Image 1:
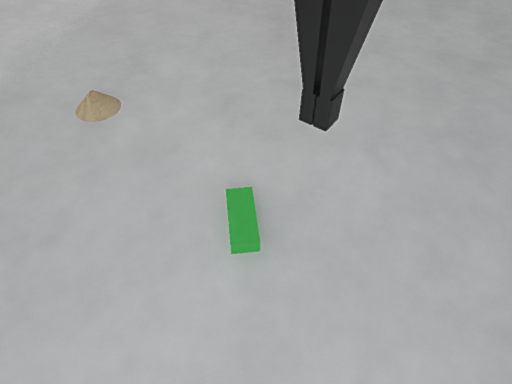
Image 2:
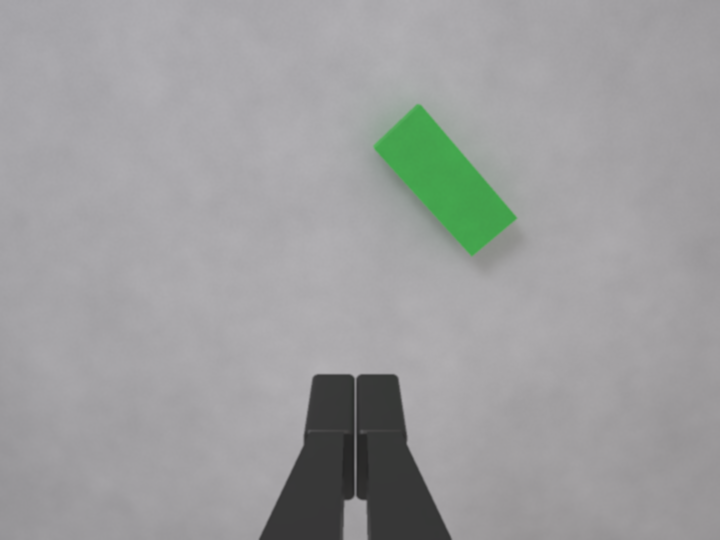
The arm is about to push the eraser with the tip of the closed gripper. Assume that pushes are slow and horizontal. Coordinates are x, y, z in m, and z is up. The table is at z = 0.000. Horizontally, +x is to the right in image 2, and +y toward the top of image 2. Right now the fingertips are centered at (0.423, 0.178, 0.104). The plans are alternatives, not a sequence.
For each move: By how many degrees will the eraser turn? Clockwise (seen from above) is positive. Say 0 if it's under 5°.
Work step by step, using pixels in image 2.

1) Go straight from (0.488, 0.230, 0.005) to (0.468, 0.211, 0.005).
Center of mass: (444, 181)
Path: (515, 154) to (462, 201)
Looking along the push, its line passes 0.012 m left of the center of mass.
Pushing on the left turns it clockwise.
Answer: 39

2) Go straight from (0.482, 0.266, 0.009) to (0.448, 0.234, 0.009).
Center of mass: (444, 181)
Path: (509, 58) to (417, 144)
Looking along the push, its line passes 0.019 m right of the center of mass.
Pushing on the right turns it counterclockwise.
Answer: -34
